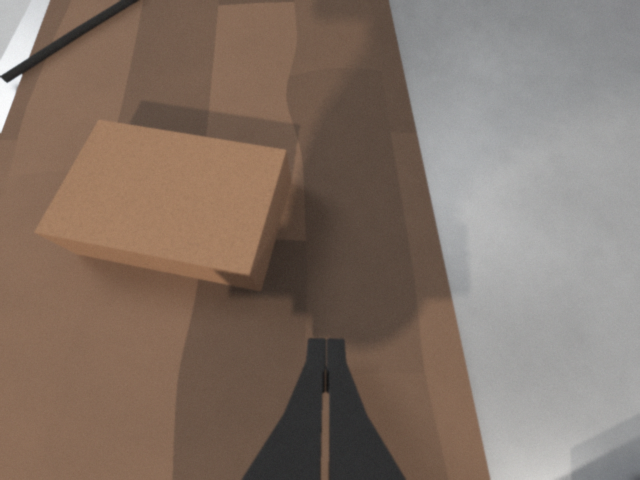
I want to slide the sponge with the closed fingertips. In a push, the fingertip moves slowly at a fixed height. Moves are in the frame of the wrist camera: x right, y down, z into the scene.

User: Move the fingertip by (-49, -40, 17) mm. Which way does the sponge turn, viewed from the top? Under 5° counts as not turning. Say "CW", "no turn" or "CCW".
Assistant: no turn

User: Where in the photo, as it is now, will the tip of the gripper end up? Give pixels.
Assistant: (225, 257)

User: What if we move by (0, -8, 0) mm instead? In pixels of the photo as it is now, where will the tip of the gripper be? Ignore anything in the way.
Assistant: (326, 329)

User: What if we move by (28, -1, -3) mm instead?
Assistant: (391, 347)
